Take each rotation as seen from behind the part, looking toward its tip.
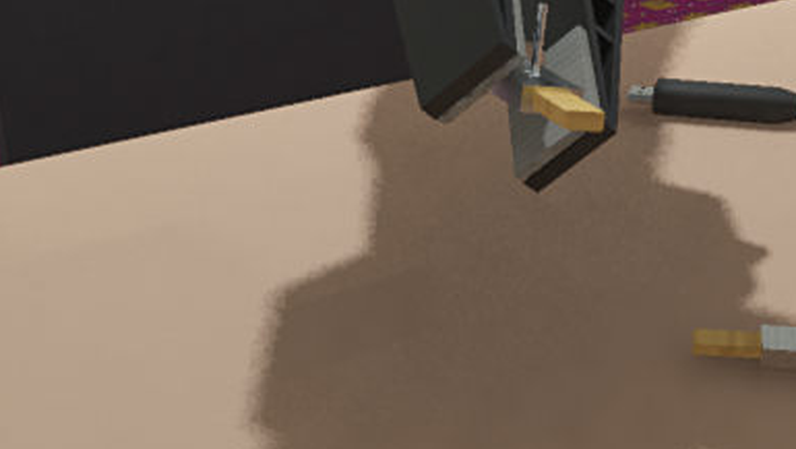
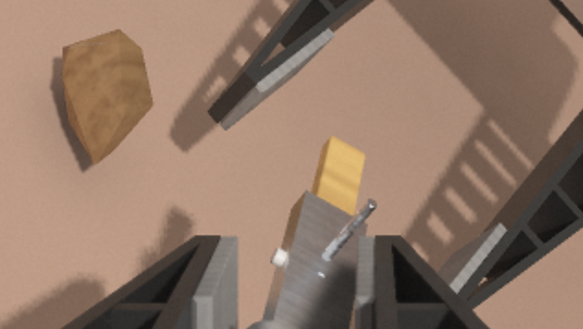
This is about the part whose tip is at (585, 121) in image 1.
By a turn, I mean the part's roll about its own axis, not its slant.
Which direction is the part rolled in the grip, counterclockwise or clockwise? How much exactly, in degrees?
Clockwise, 31.6°
